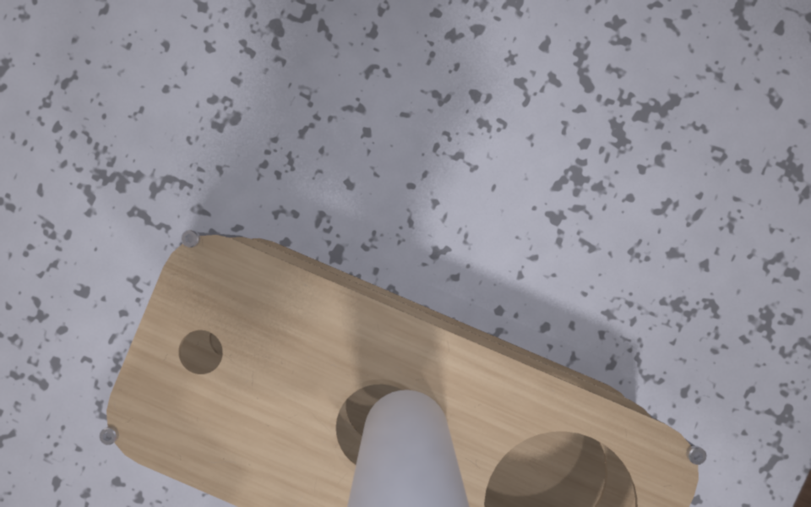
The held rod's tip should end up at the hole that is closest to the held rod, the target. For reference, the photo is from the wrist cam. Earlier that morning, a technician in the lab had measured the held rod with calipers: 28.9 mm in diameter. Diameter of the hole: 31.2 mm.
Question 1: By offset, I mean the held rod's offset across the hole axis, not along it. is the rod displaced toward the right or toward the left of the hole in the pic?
toward the right
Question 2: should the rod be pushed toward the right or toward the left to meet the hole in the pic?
toward the left
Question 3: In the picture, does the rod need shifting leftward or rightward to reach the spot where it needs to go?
It needs shifting leftward.
